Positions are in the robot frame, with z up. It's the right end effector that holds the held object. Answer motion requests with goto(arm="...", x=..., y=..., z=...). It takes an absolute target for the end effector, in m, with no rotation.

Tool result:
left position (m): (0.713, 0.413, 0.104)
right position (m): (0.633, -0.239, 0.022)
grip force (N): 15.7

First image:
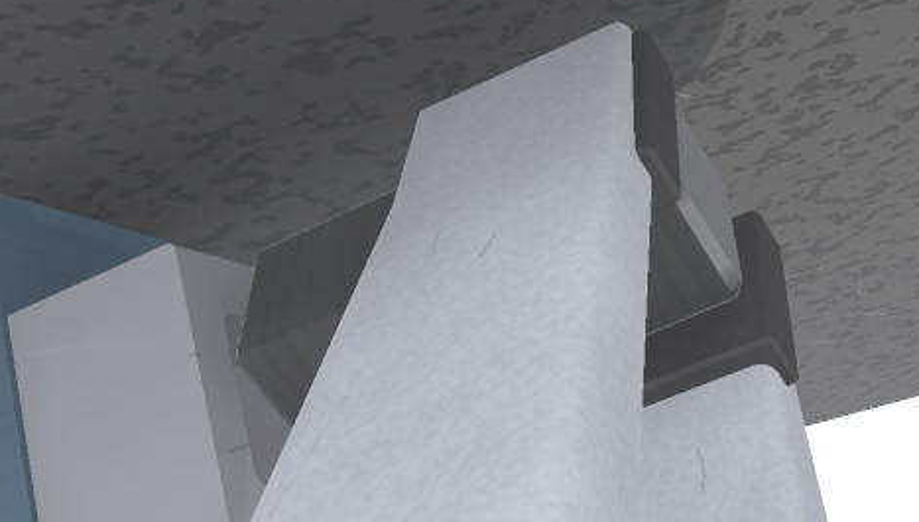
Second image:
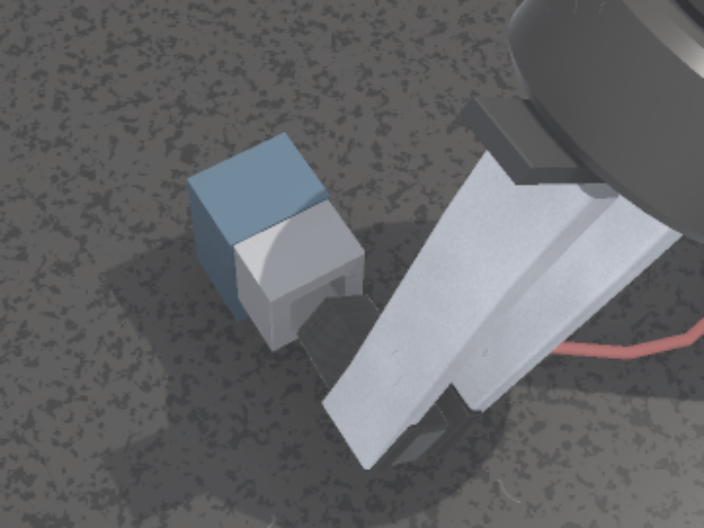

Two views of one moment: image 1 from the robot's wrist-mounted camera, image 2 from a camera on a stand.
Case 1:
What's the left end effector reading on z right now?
0.104
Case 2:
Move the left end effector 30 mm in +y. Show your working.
Now at (0.713, 0.413, 0.104)
Move by (0.000, 0.030, 0.000)
x: 0.713 + 0.000 = 0.713
y: 0.413 + 0.030 = 0.443
z: 0.104 + 0.000 = 0.104
Answer: goto(arm="left", x=0.713, y=0.443, z=0.104)
